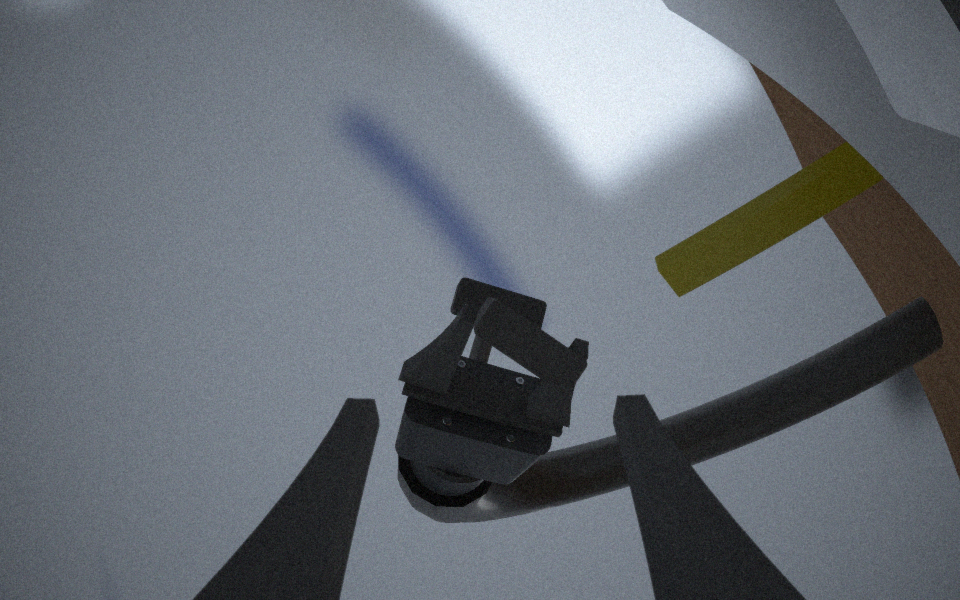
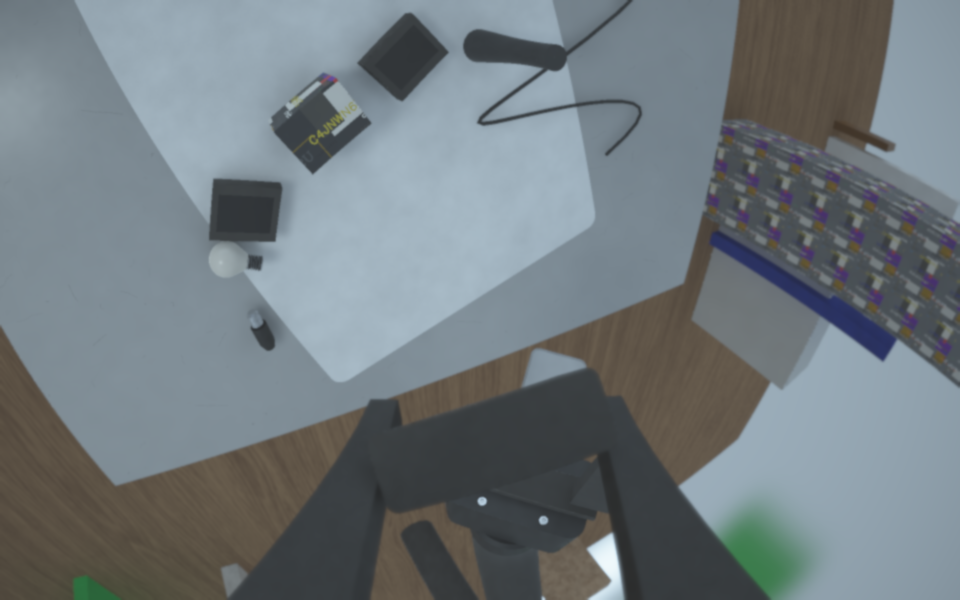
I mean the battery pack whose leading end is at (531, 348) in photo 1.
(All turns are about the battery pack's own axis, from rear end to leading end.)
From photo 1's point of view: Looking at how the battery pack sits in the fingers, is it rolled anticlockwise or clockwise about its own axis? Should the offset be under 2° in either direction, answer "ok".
Clockwise
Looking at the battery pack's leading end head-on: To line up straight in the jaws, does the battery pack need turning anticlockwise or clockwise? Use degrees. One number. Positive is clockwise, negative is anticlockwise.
-17.3
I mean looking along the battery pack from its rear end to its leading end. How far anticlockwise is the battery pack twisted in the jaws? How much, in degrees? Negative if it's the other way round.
17.3
